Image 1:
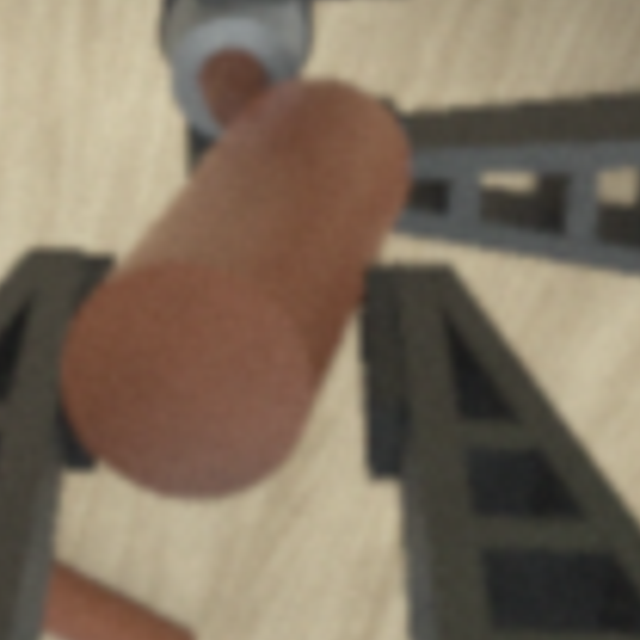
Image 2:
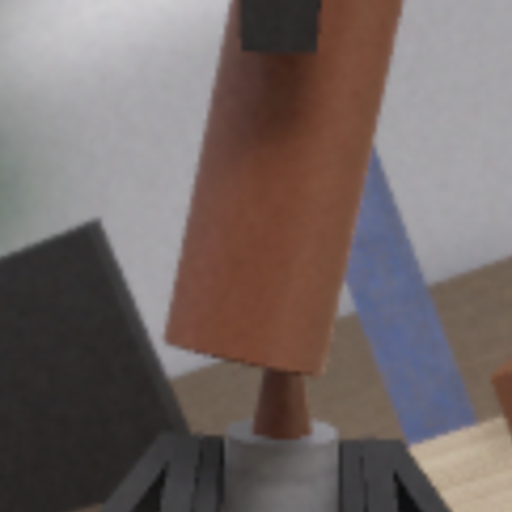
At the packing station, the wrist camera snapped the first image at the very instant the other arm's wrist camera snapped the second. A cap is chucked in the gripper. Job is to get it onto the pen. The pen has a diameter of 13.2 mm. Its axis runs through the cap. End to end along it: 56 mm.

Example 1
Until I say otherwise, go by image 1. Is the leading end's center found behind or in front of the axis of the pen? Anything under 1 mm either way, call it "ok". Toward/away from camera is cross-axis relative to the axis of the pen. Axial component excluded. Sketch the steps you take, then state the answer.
Image 1: leading end at [318, 166], pen at [232, 111]
Image 2: leading end at [242, 360], pen at [283, 365]
Let g be the gap along the axis, d the offset away from image 1's camera, and s the offset to the right in image 1
s ≈ 7.7 mm
In image 1 it looks 4.4 mm out along the axis: 0.4 g + 0.91 d - 0.05 s = 4.4
In image 2 it looks 0.4 mm out along the axis: 0.98 g - 0.22 s = 0.4
Solving: g = 2.1 mm, d = 4.3 mm
Answer: behind
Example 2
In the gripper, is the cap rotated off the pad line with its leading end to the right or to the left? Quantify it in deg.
right, 10°
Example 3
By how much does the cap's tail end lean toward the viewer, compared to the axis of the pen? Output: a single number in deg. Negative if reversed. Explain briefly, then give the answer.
Leading end at [318, 166]
50 mm back along its center line: [205, 352]
If it were straight, that would be at [328, 481]
The difference has a component of 115.5 px toward the viewer
At about 12.57 px/mm, that's 115.5 / 12.57 = 9.2 mm
Its tail end leans asin(9.2 / 50) = 11° that way, so its leading end points away from the viewer
Answer: 11
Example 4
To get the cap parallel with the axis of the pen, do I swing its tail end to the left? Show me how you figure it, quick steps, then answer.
Leading end at [318, 166]
50 mm back along its center line: [205, 352]
If it were straight, that would be at [328, 481]
The difference has a component of 124.3 px to the left
At about 14.83 px/mm, that's 124.3 / 14.83 = 8.4 mm
Its tail end leans asin(8.4 / 50) = 10° that way, so its leading end points to the right
Answer: no
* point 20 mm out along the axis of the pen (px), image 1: [226, 213]
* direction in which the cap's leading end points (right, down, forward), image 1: [0.16, -0.34, 0.92]
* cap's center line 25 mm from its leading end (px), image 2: [295, 105]
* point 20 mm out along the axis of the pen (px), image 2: [289, 169]
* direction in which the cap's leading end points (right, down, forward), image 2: [-0.21, 0.97, 0.14]
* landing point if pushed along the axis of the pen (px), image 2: [242, 380]
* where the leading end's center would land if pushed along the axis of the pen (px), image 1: [317, 156]
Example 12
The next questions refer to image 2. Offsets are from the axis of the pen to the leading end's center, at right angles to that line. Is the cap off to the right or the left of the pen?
It's off to the left.
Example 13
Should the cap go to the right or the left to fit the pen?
It should go to the right.
